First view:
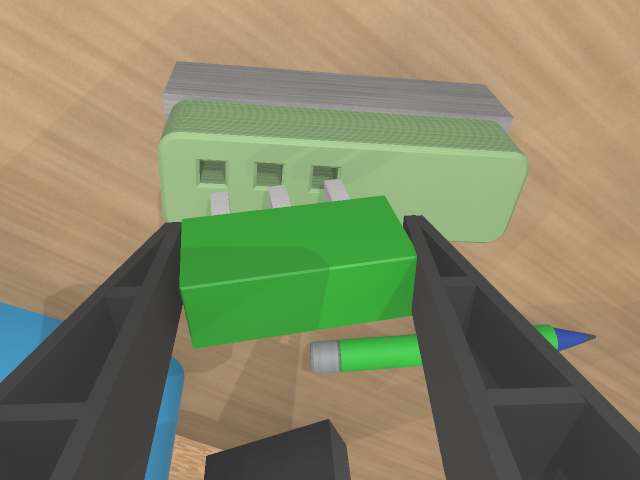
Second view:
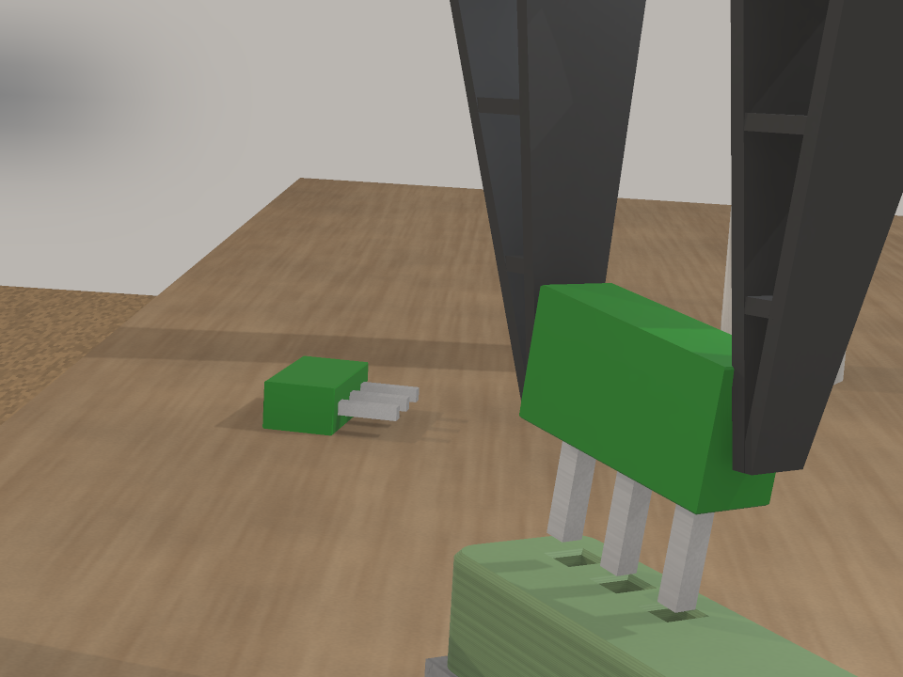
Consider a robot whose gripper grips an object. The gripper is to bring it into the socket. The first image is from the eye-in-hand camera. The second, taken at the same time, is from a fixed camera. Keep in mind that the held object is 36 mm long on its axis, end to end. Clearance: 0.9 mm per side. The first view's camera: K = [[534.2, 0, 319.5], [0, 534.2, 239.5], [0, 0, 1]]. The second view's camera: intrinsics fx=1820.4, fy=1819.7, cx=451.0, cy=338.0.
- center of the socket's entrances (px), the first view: (269, 177)
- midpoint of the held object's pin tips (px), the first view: (277, 193)
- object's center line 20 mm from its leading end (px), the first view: (290, 247)
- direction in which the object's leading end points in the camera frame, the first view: [-0.19, -0.57, 0.80]
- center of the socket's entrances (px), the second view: (622, 583)
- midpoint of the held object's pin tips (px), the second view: (618, 569)
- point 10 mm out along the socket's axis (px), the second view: (628, 514)
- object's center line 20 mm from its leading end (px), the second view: (643, 432)
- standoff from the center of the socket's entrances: 2.8 mm
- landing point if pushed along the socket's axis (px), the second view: (616, 588)
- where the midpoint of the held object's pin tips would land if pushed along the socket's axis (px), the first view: (277, 186)
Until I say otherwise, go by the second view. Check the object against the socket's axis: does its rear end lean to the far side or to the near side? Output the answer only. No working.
near side
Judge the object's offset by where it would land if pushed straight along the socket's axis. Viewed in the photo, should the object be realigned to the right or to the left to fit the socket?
Right
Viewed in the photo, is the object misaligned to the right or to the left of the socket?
Left
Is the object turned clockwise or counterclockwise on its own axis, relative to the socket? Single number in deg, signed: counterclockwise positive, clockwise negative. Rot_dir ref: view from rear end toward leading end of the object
+6.8
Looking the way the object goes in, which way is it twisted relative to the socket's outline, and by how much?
Counterclockwise, 6.8°
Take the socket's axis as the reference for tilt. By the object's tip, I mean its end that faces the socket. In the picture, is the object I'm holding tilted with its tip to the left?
Yes
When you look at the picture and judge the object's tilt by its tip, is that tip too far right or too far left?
The tip is too far left.
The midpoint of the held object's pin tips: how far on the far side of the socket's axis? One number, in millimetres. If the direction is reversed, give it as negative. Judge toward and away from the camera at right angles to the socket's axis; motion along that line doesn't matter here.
-2.7
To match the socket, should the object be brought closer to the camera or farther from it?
Farther
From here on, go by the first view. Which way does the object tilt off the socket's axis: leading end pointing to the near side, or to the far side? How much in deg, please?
1.9° to the far side
